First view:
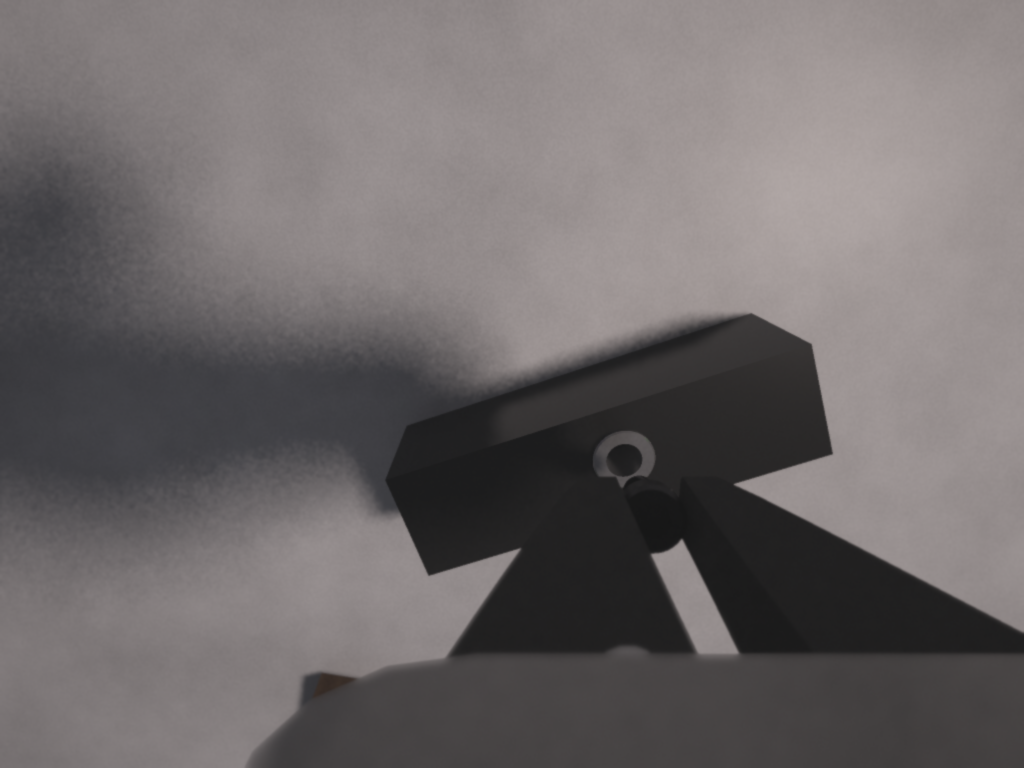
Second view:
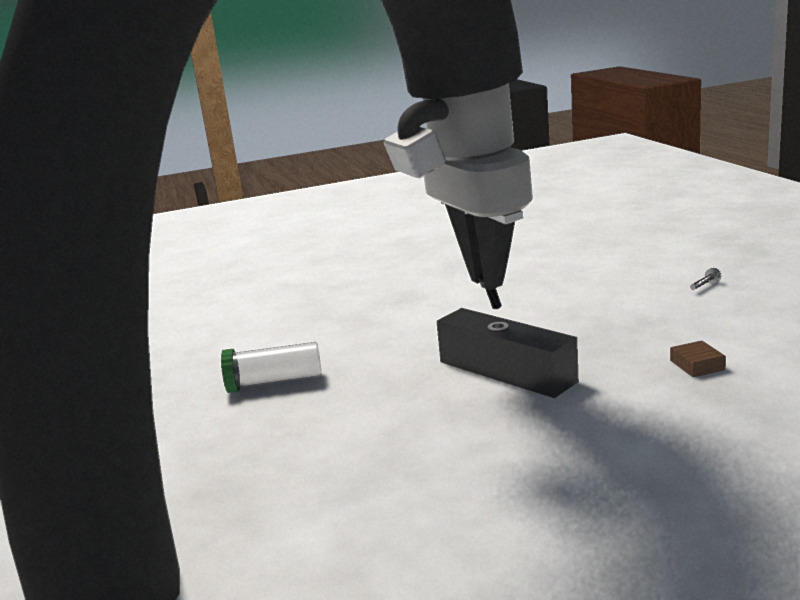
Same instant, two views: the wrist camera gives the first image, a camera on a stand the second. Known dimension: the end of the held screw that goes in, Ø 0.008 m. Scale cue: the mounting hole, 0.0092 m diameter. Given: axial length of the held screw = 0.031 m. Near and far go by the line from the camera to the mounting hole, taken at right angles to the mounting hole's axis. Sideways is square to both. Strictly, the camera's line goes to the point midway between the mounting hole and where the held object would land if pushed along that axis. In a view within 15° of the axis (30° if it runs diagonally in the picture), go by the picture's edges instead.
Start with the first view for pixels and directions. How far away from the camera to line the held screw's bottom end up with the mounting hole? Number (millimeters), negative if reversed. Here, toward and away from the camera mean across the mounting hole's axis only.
-0.6
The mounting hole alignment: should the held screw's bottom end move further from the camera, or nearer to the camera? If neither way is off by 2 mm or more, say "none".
none
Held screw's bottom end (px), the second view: [496, 306]
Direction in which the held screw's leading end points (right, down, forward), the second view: [0.32, 0.74, 0.60]
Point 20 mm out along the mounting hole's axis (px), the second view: [496, 301]
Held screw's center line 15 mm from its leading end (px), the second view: [491, 291]
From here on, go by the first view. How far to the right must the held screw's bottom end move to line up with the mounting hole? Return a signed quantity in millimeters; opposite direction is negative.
-0.3
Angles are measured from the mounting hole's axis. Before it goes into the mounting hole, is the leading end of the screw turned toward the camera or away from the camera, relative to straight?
away
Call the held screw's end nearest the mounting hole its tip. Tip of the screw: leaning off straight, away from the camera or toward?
Away
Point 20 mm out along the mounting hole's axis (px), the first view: [641, 499]
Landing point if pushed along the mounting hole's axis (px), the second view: [498, 325]
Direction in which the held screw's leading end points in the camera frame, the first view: [0.14, 0.03, 0.99]
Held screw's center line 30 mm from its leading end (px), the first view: [651, 518]
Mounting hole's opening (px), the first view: [624, 460]
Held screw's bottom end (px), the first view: [639, 492]
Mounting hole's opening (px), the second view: [498, 325]
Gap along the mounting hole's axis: 15.8 mm
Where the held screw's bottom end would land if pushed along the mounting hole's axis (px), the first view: [626, 461]
